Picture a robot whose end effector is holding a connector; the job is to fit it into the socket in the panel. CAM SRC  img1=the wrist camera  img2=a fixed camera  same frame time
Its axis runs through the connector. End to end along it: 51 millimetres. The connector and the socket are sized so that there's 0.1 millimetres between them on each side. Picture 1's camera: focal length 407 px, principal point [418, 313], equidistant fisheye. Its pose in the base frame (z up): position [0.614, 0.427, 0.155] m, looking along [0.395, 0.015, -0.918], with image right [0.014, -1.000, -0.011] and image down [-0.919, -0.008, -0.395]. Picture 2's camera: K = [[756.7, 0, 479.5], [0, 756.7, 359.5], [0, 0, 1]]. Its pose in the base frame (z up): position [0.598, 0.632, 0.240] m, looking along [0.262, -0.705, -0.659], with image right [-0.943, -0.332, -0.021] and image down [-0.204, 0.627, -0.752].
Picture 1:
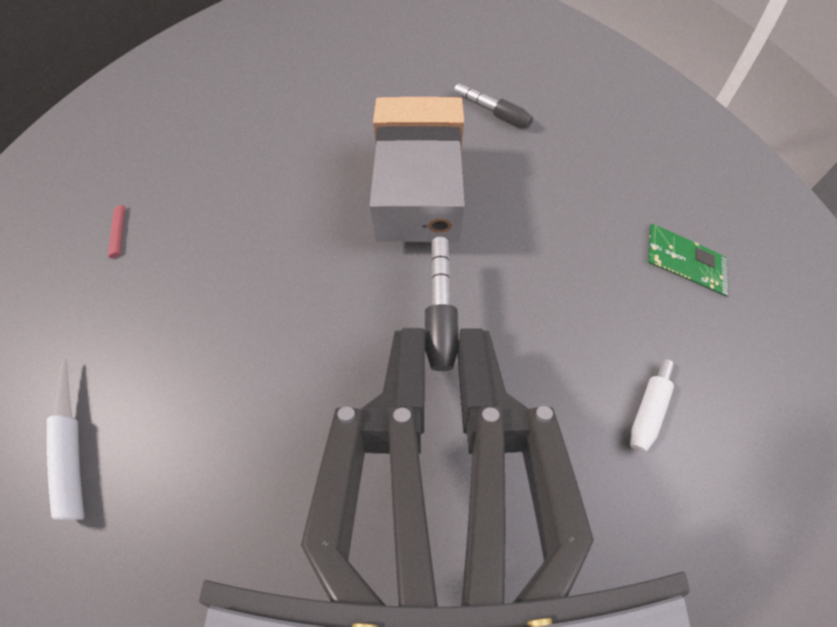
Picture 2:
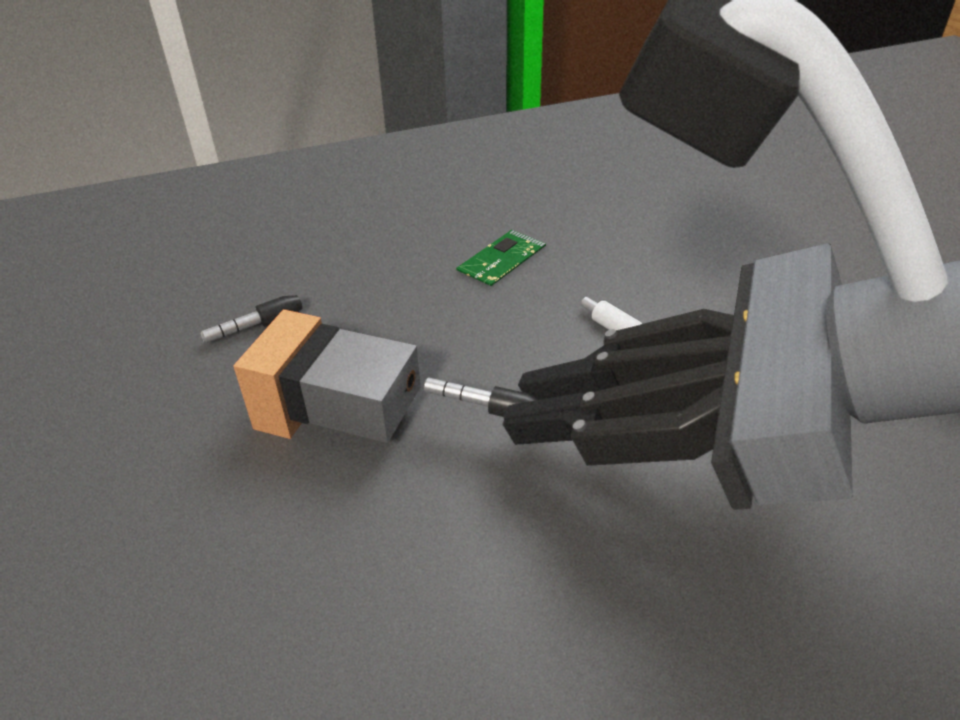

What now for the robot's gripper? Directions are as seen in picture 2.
It's lined up and straight, so guide it straight in.
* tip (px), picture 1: [440, 239]
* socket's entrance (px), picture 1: [439, 225]
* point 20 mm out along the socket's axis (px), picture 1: [440, 269]
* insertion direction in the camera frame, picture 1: [0.01, -0.92, 0.40]
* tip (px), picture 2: [425, 384]
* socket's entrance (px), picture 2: [410, 380]
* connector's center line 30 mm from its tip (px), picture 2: [492, 399]
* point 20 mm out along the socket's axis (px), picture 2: [454, 390]
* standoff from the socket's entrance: 0.0066 m
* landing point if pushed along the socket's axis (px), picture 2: [410, 381]
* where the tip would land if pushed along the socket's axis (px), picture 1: [439, 226]
